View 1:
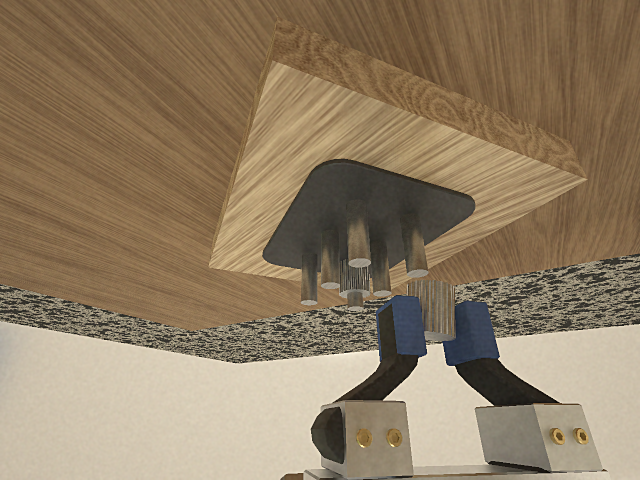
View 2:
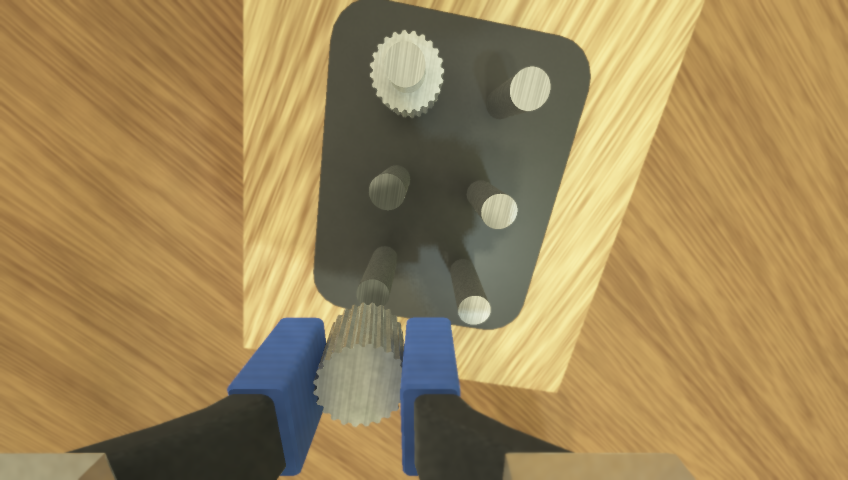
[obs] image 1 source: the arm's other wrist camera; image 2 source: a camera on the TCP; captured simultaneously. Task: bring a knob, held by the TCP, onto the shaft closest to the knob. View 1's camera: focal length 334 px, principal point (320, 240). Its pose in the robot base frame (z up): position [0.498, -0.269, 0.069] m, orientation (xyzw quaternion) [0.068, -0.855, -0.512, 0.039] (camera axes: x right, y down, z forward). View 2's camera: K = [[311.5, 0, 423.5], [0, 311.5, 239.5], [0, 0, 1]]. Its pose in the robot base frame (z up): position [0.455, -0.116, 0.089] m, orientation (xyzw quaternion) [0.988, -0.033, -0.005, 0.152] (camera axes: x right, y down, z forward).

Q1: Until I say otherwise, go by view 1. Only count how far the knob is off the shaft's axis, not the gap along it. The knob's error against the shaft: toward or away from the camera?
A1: Toward
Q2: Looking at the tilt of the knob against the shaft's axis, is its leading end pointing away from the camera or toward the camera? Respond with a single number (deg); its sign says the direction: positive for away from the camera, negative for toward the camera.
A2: -1
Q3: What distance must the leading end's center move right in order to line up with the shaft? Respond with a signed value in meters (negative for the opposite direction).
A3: -0.0038
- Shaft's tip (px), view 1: (417, 273)
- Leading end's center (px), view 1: (430, 287)
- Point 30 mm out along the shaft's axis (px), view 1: (429, 351)
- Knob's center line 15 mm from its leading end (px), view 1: (429, 327)
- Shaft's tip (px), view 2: (372, 294)
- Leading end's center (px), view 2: (366, 336)
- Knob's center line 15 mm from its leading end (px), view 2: (363, 376)
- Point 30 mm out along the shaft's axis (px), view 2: (343, 381)
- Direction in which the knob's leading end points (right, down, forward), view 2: [-0.13, -0.21, 0.97]
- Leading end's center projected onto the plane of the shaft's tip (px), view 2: (372, 317)
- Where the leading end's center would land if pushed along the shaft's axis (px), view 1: (427, 267)
